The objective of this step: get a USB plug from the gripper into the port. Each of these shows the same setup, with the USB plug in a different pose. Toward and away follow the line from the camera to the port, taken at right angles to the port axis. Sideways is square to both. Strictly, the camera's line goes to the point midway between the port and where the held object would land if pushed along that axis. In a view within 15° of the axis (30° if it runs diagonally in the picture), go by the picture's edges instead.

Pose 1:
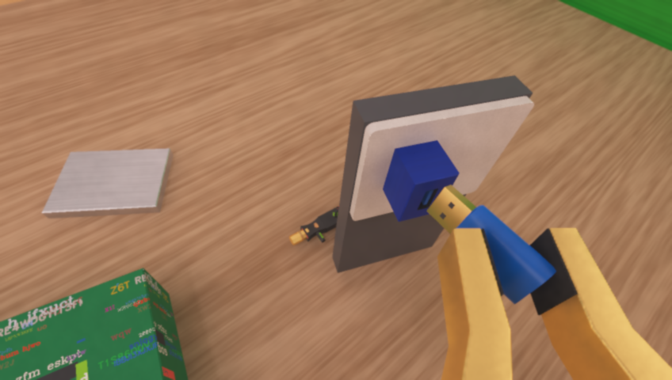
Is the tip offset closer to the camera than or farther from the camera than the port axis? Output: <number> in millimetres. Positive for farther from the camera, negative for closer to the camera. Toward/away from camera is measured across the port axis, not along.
-5.2
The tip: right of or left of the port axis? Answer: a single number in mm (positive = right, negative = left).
3.6
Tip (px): (438,197)
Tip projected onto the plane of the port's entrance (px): (433,189)
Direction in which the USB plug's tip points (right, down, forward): [-0.59, -0.67, 0.45]

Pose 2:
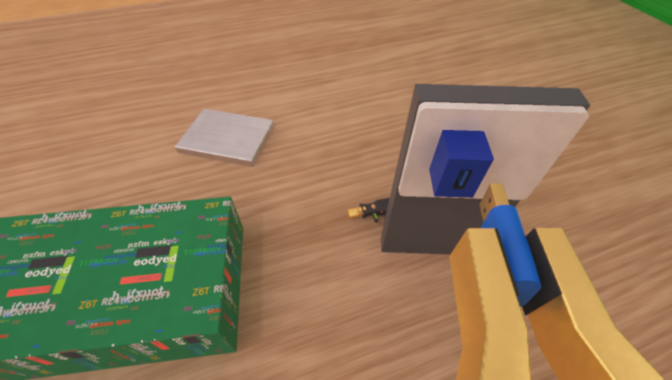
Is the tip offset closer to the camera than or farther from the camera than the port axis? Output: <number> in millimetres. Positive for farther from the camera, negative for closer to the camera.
-7.7
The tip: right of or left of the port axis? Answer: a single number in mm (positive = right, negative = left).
8.4
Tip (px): (490,194)
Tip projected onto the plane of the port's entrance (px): (480,162)
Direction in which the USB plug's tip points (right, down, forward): [0.12, -0.72, 0.68]

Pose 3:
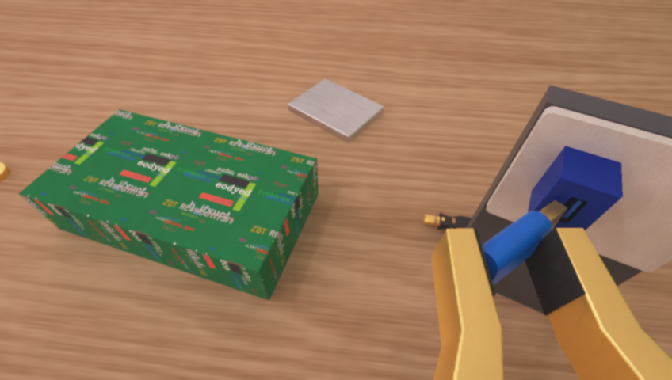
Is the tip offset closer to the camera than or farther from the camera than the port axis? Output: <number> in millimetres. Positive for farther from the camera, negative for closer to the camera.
0.4
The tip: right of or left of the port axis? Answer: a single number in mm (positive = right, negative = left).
-4.3
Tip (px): (553,215)
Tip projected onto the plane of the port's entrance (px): (554,209)
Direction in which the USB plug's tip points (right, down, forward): [0.82, -0.39, 0.41]

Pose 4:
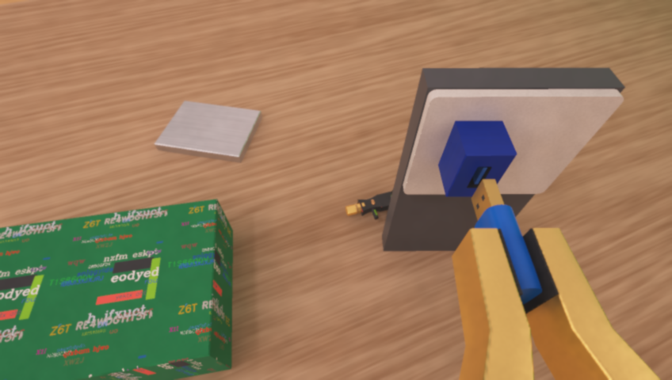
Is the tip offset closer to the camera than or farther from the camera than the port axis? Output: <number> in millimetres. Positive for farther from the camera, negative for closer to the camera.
0.0
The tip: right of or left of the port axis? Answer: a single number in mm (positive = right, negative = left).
0.0
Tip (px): (482,188)
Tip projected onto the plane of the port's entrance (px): (478,177)
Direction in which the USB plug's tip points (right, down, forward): [-0.01, -0.81, 0.59]

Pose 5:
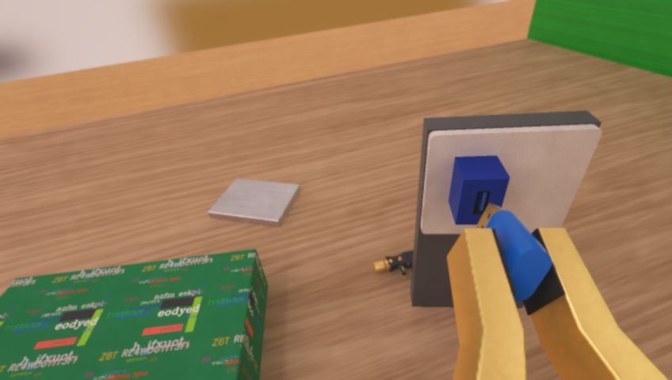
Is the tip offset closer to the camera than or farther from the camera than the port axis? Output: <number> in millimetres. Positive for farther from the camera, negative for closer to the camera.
-3.1
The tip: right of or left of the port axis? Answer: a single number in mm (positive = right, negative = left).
-0.2
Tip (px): (487,218)
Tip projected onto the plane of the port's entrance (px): (478,198)
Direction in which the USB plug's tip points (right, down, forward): [0.15, -0.32, 0.93]

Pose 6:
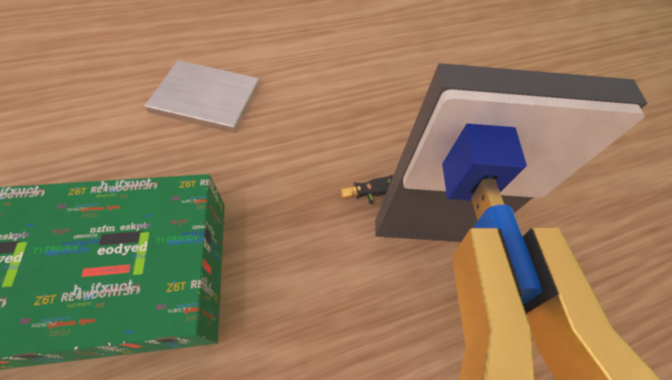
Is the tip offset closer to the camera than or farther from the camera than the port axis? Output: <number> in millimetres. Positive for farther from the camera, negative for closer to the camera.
1.4
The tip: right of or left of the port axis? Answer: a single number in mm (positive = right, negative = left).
-0.7
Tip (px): (482,188)
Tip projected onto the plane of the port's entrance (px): (482,186)
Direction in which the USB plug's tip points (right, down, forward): [-0.01, -0.81, 0.59]

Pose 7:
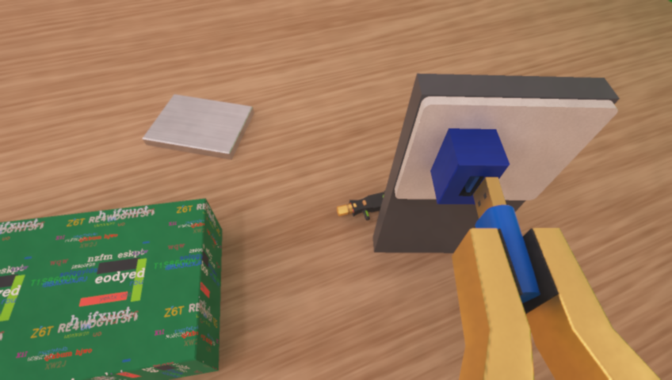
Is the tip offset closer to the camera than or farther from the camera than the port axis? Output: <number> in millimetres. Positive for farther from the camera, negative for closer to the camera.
-0.6
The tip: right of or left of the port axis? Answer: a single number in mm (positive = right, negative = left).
4.5
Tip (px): (484,185)
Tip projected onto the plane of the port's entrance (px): (483,182)
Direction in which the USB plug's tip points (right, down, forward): [0.00, -0.85, 0.52]

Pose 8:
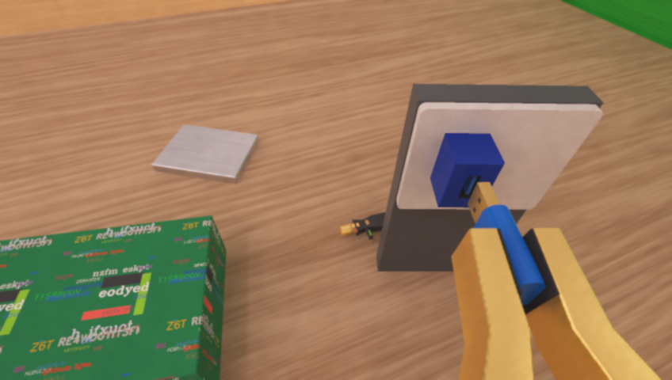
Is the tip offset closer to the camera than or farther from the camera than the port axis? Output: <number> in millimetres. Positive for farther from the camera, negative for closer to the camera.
-1.2
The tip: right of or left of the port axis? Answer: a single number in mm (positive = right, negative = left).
2.1
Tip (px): (478,192)
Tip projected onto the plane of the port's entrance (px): (474,183)
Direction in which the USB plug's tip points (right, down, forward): [-0.04, -0.75, 0.67]
